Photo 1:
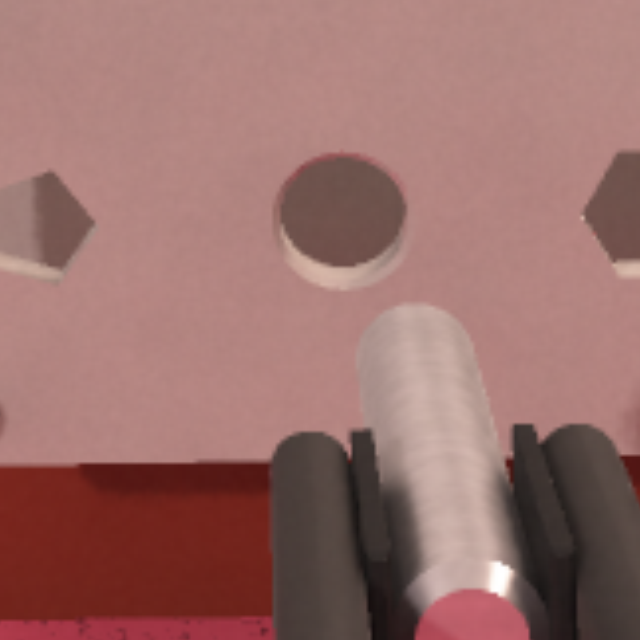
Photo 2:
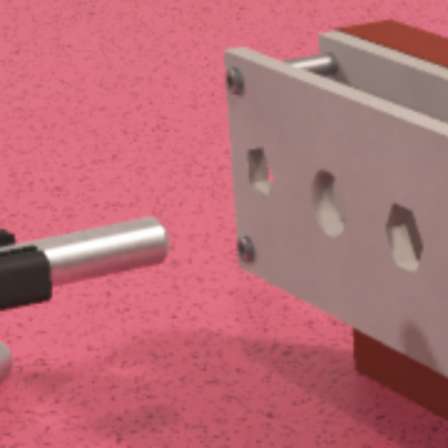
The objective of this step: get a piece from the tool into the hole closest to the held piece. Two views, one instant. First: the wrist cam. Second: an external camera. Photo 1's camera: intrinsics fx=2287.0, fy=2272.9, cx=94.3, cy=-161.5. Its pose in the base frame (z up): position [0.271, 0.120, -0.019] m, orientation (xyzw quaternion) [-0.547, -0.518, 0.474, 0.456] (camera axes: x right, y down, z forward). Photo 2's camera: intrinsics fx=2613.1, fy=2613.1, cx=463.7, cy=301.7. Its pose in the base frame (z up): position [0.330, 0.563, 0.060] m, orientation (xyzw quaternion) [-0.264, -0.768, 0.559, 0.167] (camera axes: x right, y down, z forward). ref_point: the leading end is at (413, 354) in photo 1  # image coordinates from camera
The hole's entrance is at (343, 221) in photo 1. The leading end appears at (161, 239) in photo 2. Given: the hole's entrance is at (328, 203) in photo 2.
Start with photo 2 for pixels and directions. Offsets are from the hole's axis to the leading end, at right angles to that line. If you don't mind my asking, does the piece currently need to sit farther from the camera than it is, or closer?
farther
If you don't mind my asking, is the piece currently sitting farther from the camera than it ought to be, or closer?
closer
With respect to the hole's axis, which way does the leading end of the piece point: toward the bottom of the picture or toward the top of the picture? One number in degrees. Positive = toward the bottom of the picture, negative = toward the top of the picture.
0
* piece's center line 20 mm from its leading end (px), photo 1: (435, 458)
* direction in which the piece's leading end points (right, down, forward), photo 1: [0.06, -0.14, 0.99]
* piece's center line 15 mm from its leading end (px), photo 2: (89, 254)
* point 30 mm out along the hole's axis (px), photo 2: (192, 231)
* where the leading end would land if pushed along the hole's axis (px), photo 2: (337, 202)
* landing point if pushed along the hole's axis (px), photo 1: (384, 209)
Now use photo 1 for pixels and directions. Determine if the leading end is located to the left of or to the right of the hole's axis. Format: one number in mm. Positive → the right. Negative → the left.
4.0
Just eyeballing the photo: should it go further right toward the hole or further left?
It should go further left.
